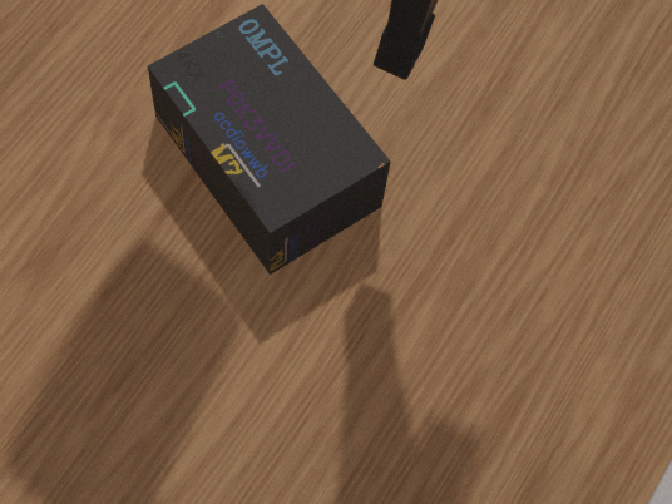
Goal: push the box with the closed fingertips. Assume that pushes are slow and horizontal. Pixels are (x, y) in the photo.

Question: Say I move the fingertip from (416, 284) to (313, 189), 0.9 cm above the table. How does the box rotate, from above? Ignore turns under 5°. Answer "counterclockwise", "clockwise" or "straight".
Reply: straight
